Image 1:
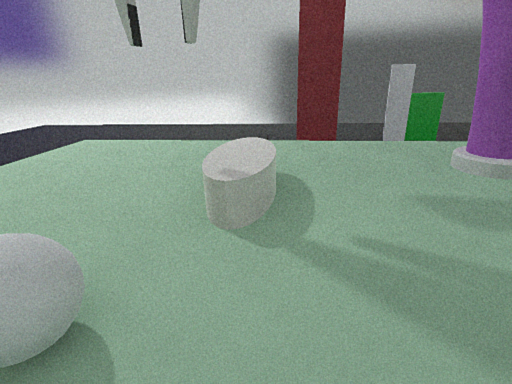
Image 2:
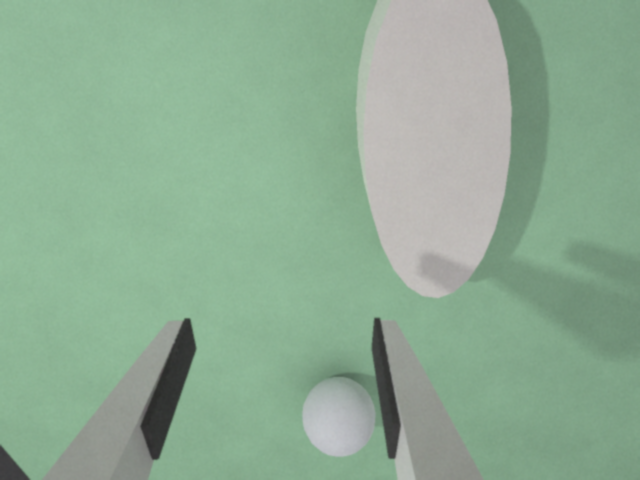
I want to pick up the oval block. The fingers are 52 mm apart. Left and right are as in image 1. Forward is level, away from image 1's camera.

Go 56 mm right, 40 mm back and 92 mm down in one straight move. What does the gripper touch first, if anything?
Nothing
